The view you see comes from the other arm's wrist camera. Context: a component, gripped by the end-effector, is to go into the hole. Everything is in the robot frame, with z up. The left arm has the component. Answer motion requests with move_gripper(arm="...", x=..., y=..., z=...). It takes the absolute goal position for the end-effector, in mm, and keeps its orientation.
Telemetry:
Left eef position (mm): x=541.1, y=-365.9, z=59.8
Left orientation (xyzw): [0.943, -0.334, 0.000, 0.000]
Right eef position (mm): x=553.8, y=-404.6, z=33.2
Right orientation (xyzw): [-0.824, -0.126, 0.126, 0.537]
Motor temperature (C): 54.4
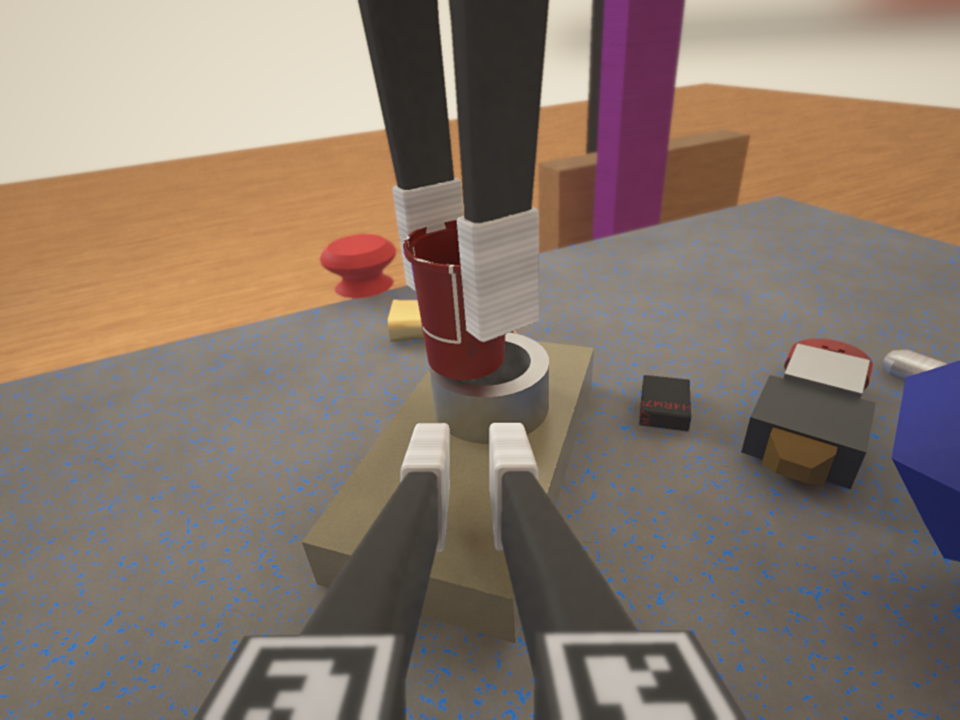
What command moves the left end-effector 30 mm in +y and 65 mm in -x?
move_gripper(arm="left", x=476.1, y=-335.9, z=59.8)

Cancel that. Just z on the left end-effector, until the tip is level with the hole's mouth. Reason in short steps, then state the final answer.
Now at x=541.1, y=-365.9, z=59.8
Move by x=0.0, y=0.0, z=-2.0
x: 541.1 + 0.0 = 541.1
y: -365.9 + 0.0 = -365.9
z: 59.8 - 2.0 = 57.8
Answer: move_gripper(arm="left", x=541.1, y=-365.9, z=57.8)

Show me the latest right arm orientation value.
[-0.824, -0.126, 0.126, 0.537]
